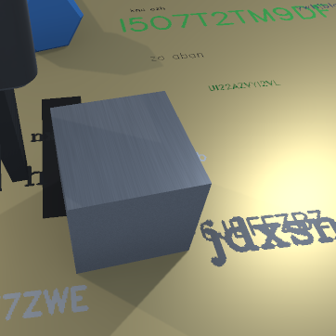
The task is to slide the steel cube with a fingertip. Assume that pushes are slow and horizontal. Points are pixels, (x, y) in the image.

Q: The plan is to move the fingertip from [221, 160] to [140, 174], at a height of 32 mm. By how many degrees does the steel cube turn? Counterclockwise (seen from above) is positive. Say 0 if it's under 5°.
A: 0

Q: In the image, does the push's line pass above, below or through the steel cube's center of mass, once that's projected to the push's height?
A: Through it

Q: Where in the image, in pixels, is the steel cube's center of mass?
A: [121, 181]

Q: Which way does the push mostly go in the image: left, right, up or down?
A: left
